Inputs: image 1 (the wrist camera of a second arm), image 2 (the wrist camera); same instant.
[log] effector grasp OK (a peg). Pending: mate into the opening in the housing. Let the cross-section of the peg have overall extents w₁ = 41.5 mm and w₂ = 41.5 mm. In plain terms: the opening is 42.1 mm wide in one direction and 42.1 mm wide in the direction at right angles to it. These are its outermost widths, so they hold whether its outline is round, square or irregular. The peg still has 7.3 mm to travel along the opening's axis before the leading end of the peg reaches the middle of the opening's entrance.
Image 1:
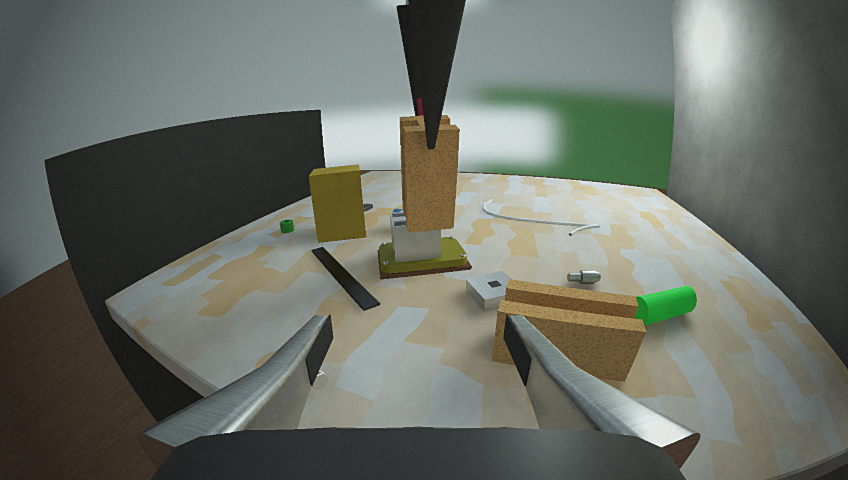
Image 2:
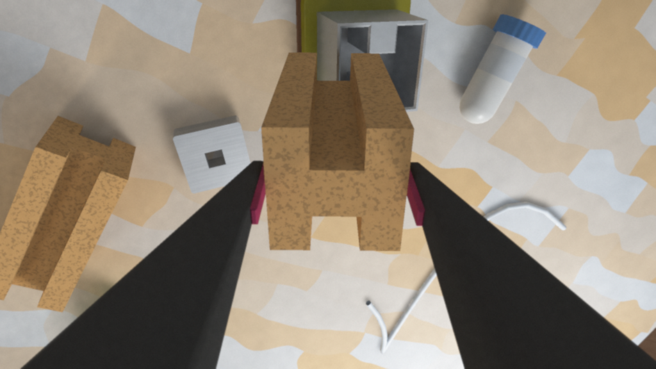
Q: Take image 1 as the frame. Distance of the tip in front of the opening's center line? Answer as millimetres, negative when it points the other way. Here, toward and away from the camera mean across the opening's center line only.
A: 25.3
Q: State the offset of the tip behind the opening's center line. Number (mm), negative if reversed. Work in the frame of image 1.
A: -25.3
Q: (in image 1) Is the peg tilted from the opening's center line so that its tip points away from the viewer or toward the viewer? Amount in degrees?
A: Away, 16°
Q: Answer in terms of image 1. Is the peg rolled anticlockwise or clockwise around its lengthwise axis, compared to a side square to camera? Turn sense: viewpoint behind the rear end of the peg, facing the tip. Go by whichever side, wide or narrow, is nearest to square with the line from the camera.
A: Anticlockwise
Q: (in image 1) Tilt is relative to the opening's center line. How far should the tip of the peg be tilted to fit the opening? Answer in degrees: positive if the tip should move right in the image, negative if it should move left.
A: +2°
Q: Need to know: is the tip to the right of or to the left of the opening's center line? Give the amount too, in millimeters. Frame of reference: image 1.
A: Right, 12.9 mm
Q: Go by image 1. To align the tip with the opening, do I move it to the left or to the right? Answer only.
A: Left
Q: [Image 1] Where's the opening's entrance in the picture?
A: x=413, y=217
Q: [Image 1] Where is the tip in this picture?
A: x=426, y=217
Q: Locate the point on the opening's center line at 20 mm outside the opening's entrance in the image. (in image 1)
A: x=412, y=198
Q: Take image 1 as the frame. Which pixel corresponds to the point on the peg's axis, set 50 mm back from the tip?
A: x=427, y=169
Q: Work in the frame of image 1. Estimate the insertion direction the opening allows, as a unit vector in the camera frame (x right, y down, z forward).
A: [0.04, 0.93, 0.37]
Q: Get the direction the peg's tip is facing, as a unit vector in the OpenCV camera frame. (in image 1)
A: [0.01, 0.79, 0.61]
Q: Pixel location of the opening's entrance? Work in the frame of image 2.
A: x=380, y=70
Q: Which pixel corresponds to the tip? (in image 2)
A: x=333, y=96
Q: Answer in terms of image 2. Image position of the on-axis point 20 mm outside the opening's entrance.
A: x=397, y=81
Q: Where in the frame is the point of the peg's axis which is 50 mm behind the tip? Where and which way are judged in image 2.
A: x=334, y=137
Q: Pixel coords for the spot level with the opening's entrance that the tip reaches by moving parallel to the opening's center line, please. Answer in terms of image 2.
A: x=329, y=92
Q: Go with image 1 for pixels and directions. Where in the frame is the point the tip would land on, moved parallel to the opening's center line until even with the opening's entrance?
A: x=427, y=225
